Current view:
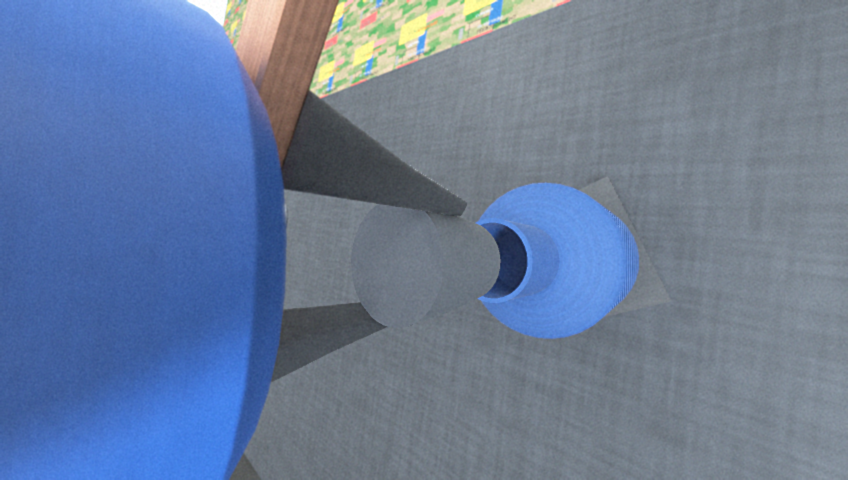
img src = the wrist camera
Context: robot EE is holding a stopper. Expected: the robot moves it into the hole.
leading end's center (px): (464, 260)
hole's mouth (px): (490, 260)
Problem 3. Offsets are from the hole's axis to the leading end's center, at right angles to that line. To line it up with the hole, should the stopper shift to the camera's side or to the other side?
the other side
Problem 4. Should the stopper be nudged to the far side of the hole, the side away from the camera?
Yes
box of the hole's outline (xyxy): [458, 222, 527, 298]
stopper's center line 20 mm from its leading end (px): (427, 261)
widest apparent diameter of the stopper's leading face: 78 px
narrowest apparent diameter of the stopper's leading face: 67 px
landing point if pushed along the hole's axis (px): (497, 259)
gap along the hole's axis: 25.7 mm
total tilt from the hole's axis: 0 degrees
